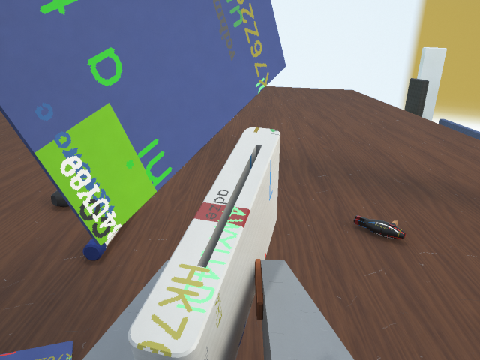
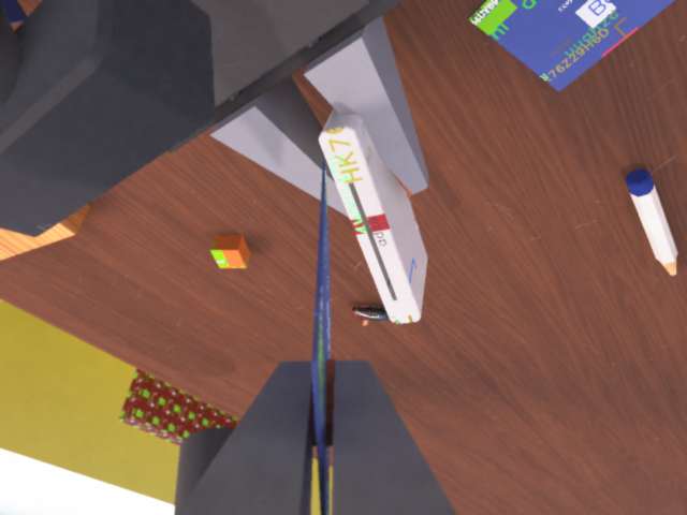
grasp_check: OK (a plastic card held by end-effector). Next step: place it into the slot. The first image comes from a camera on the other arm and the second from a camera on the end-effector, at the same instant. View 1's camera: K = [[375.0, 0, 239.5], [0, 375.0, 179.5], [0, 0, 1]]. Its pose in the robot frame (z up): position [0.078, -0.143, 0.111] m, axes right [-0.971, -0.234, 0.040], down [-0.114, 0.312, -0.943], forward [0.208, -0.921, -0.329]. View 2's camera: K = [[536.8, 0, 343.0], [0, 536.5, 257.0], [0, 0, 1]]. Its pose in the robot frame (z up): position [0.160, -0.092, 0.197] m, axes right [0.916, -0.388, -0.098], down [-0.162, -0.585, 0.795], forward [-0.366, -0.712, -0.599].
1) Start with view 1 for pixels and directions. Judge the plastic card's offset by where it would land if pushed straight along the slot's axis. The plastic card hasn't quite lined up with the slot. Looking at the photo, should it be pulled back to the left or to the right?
It should be pulled back to the right.
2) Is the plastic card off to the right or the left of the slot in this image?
The left
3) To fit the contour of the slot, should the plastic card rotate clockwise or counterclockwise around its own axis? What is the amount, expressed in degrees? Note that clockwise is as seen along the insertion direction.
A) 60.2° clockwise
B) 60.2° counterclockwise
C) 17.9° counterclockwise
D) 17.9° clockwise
C
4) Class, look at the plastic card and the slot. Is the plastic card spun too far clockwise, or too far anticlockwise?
clockwise
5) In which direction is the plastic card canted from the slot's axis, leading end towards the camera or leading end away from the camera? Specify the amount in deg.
0.9° away
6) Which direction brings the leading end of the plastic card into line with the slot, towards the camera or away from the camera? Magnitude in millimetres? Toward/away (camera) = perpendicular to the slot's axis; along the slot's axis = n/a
23.3 mm away
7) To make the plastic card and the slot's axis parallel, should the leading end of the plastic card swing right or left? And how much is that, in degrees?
15.7° left
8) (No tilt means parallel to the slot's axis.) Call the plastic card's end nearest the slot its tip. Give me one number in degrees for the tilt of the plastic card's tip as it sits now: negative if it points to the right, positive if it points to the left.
-15.7°
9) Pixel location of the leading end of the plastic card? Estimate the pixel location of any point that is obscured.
(215, 134)
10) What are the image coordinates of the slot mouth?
(236, 192)
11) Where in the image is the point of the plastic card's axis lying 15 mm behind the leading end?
(182, 49)
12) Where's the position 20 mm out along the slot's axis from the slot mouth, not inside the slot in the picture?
(234, 124)
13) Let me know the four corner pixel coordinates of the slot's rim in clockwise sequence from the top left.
(255, 145), (261, 145), (206, 266), (197, 264)
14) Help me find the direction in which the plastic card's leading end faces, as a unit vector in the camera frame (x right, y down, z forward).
[0.29, 0.78, 0.55]
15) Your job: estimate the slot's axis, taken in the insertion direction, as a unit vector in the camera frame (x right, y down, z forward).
[0.02, 0.83, 0.55]
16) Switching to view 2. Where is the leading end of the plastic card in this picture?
(327, 245)
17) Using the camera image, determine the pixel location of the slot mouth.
(374, 246)
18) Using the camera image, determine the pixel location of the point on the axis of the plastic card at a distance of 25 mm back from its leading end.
(326, 290)
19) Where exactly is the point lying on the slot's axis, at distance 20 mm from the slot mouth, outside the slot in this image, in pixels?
(365, 281)
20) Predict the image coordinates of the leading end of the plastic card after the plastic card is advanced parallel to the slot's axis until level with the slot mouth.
(345, 194)
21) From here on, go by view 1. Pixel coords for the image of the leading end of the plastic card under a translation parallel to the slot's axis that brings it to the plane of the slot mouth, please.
(222, 255)
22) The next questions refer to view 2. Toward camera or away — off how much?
18.1 mm toward the camera.
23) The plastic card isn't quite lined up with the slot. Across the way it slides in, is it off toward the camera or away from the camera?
toward
